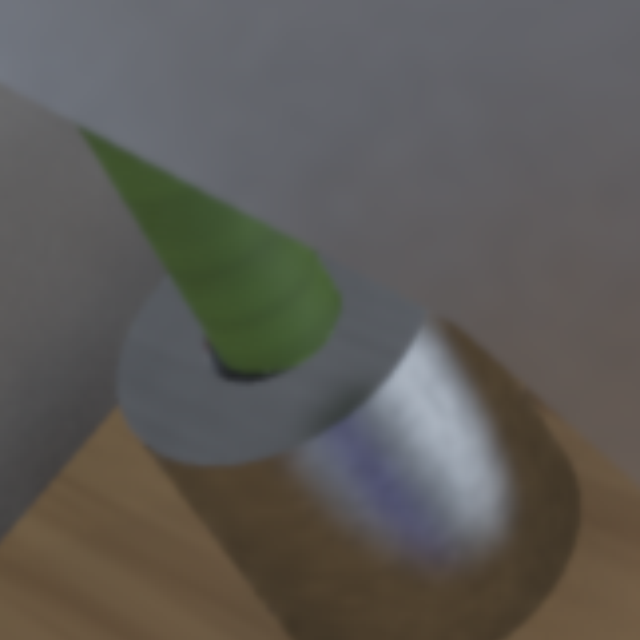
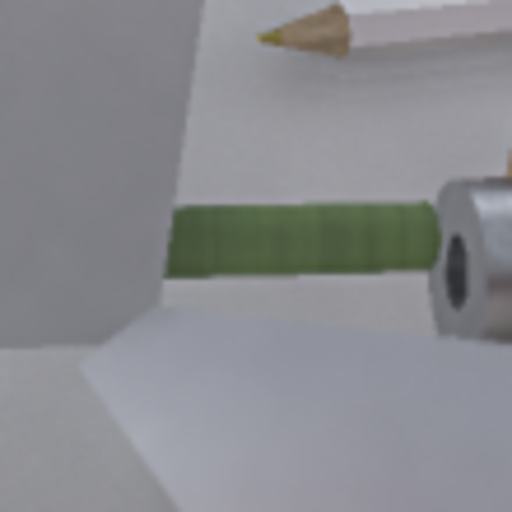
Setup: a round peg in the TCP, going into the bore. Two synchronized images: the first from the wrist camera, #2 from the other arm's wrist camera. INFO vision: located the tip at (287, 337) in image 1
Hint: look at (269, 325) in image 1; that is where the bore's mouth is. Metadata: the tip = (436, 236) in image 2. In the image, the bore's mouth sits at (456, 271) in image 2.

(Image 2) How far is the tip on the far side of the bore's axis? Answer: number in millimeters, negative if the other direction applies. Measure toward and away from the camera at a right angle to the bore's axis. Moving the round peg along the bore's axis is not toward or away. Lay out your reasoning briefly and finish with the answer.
Image 2: tip at (436, 236), bore at (456, 271)
Image 1: tip at (287, 337), bore at (269, 325)
Let g be the gap along the axis, d the offset away from image 2's camera, and s the offset downward in image 2
s ≈ -3.1 mm
In image 2 it looks 1.6 mm out along the axis: 0.95 g + 0.32 d = 1.6
In image 1 it looks 0.4 mm across the axis (right is positive): 0.49 d - 0.87 s = 0.4
Solving: g = 3.3 mm, d = -4.7 mm
Final answer: -4.7
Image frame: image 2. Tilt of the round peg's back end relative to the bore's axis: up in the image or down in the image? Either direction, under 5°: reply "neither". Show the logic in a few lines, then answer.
Tip at (436, 236)
20 mm back along its center line: (206, 241)
If it were straight, that would be at (210, 242)
The difference has a component of 1.6 px up in the image
At about 11.81 px/mm, that's 1.6 / 11.81 = 0.1 mm
Its back end leans asin(0.1 / 20) = 0° that way
Final answer: neither
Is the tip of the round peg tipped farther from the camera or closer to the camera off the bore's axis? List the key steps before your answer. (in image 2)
If it were straight, the round peg would be seen about 72° from end-on
It's seen about 79° from end-on
Its back end leans 79 - 72 = 7° farther from the camera, so its tip points closer to the camera
Final answer: closer
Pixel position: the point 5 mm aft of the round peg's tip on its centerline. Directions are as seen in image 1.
(235, 252)
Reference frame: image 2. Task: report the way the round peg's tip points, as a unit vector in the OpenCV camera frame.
[0.98, -0.01, 0.19]
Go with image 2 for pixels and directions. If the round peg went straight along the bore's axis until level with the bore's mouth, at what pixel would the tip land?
(472, 235)
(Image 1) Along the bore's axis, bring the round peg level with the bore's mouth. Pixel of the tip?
(322, 386)
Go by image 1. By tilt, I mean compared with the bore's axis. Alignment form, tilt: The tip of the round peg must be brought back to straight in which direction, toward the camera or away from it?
The tip must be brought back 6° away from the camera.
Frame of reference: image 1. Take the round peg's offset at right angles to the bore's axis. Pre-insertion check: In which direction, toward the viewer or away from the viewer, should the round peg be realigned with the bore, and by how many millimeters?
Away from the viewer, 5.7 mm
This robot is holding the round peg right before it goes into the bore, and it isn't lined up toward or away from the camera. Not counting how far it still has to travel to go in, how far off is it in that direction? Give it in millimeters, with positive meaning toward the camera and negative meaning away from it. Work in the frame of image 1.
+5.7 mm
